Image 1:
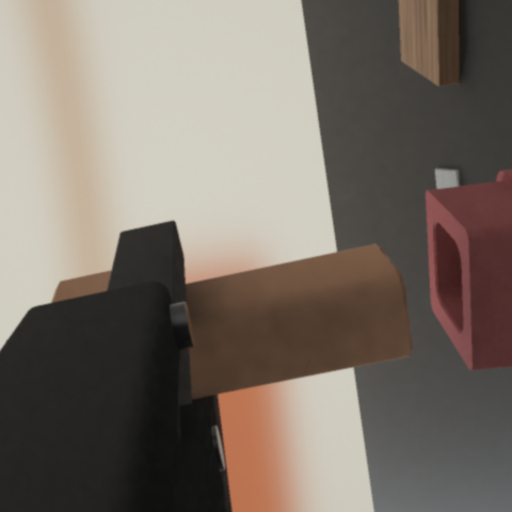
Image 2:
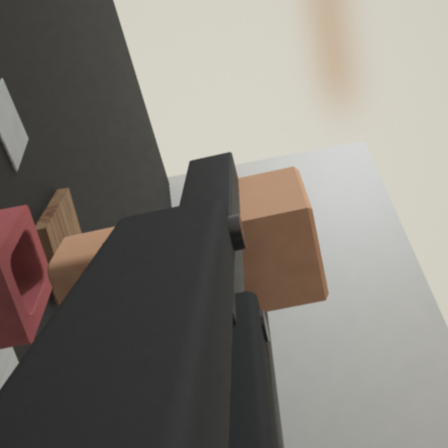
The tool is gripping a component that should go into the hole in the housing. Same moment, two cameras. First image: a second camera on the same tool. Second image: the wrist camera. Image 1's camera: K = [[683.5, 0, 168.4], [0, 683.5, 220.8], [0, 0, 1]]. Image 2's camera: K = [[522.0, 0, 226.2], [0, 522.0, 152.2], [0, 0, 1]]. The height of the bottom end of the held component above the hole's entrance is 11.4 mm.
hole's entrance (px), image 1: (447, 275)
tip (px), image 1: (394, 297)
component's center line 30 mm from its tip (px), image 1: (234, 330)
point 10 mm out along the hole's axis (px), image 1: (393, 280)
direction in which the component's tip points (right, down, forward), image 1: [0.97, -0.21, -0.08]
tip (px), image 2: (66, 279)
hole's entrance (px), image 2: (28, 270)
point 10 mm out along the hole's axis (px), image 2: (66, 263)
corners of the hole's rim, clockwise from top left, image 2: (27, 225), (46, 278), (30, 318), (8, 261)
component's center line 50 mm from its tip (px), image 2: (259, 239)
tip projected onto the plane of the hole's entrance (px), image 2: (21, 287)
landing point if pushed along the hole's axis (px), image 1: (459, 290)

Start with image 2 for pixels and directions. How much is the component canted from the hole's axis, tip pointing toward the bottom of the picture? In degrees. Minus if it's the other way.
+1

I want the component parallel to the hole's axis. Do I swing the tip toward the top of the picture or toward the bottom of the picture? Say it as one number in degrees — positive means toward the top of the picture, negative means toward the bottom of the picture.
+1

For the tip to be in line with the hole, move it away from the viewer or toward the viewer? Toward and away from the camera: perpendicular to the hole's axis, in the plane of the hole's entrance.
away

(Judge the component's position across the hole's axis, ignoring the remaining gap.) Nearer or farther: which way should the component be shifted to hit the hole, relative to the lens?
Farther

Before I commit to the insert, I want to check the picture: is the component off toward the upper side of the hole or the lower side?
It's off toward the lower side in the picture.

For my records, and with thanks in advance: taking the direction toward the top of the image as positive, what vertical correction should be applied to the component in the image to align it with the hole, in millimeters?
+4 mm

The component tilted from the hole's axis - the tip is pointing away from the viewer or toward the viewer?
away

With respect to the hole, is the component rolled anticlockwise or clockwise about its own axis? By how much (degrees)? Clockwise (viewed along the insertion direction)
clockwise, 3°

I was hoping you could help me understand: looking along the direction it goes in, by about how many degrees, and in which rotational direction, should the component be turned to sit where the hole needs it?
3° counterclockwise
